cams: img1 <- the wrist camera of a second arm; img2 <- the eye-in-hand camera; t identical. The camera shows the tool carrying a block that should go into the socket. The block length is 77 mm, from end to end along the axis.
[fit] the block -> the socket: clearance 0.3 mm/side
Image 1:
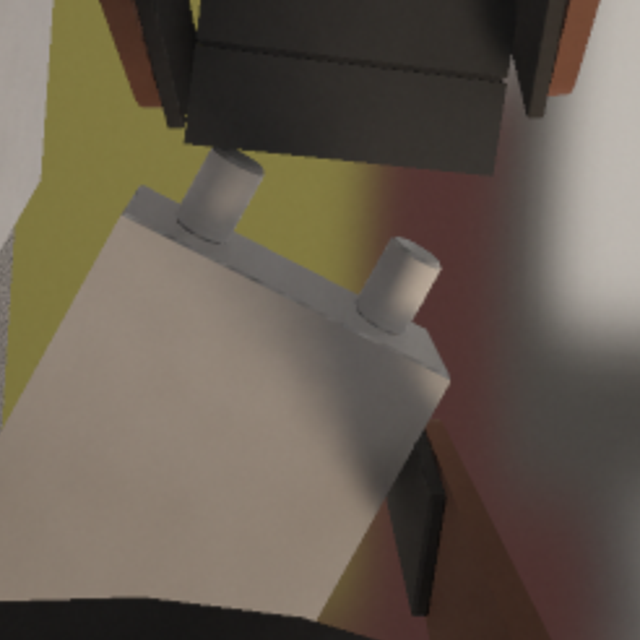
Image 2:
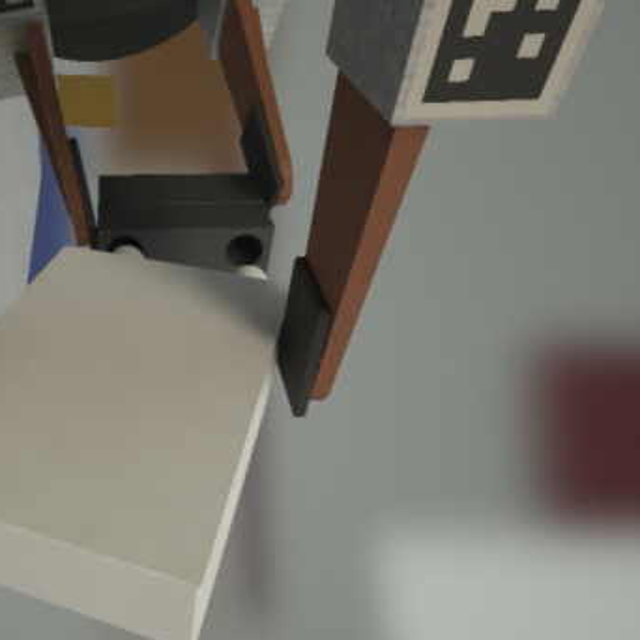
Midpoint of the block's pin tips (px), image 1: [330, 204]
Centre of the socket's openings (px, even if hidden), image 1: [337, 150]
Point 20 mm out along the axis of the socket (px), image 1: [317, 295]
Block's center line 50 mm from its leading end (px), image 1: [150, 526]
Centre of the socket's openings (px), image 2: [184, 253]
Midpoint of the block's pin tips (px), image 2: [187, 270]
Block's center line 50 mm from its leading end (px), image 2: [100, 421]
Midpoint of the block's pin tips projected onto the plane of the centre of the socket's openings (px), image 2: [184, 253]
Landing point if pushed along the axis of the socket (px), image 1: [337, 150]
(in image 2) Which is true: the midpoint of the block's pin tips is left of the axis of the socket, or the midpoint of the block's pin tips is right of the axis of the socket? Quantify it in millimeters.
Right, 0.1 mm
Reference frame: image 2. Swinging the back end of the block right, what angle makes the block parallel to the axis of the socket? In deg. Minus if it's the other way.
21
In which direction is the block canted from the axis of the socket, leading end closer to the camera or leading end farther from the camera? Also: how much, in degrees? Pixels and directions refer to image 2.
Farther, 6°
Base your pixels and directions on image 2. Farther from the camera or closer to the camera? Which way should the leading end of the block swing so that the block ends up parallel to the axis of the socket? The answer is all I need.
Closer
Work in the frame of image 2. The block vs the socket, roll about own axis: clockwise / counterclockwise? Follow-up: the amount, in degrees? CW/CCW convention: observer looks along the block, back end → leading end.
Counterclockwise, 1°
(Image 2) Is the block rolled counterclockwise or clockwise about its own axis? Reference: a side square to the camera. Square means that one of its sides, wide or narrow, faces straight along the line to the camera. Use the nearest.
Counterclockwise
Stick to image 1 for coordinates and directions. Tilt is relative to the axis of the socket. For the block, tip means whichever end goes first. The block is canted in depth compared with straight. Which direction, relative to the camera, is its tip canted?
Away from the camera
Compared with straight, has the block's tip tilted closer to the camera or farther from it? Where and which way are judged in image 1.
Farther from the camera.
